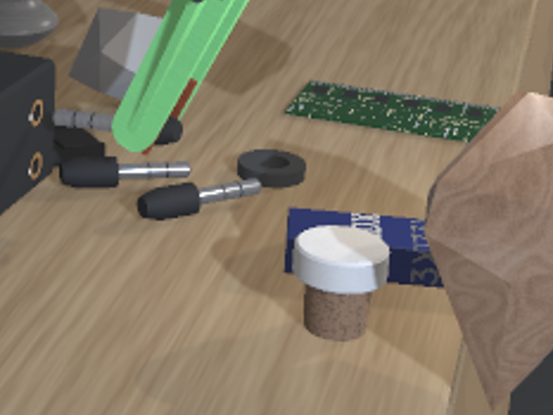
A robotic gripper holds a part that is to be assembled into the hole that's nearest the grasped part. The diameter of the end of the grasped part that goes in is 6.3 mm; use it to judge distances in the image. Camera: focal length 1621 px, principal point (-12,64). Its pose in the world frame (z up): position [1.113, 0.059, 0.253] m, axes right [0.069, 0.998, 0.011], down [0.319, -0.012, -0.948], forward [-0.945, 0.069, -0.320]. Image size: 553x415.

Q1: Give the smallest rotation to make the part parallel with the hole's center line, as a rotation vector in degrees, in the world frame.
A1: [-5, 3, 5]

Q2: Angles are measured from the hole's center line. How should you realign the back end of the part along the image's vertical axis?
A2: Tilt it down

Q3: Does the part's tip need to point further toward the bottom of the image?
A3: No

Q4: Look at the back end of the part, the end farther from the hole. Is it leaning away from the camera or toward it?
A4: Toward it

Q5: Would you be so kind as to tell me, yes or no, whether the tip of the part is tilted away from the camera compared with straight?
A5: Yes

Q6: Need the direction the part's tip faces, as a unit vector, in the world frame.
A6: [-0.57, -0.81, -0.09]

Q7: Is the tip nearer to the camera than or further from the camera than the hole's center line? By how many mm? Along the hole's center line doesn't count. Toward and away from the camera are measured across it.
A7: Unclear from this view: probably between 0.0 mm and 10.0 mm further. I'd look again from closer, or from another side.

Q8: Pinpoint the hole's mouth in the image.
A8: (36,112)

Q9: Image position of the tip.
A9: (55,116)

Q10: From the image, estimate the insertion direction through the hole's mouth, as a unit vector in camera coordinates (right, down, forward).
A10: [-0.90, -0.15, 0.42]

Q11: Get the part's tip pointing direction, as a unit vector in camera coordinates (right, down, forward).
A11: [-0.85, -0.09, 0.52]

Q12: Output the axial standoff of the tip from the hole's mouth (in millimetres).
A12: 7.4 mm

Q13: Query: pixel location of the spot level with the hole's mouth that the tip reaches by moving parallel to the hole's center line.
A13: (38,113)
